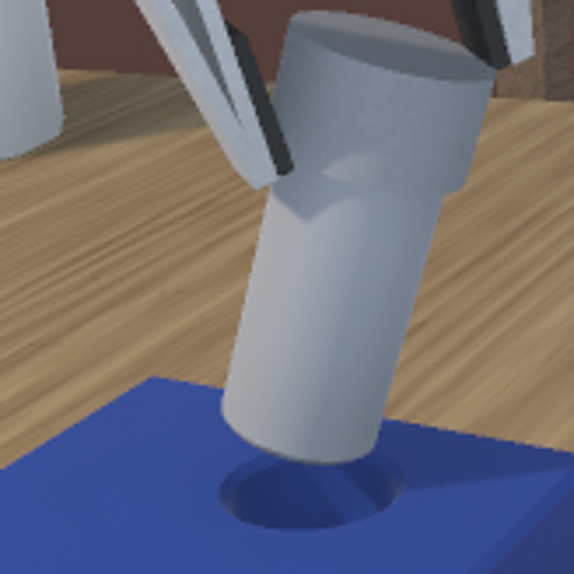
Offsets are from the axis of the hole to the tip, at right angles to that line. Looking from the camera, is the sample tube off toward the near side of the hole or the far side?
Far side
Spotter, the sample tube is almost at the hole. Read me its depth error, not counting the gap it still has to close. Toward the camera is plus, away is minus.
-4.4 mm
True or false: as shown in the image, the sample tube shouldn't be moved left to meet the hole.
True
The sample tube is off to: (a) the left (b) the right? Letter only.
a
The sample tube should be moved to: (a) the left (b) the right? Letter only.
b
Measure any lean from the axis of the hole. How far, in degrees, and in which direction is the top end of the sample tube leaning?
18° to the right
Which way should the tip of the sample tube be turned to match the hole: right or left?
Right
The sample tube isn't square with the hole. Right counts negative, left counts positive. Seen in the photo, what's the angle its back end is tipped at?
-18°
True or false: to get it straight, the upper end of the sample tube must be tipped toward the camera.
False
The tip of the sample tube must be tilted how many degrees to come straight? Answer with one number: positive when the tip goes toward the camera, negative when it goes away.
+2°
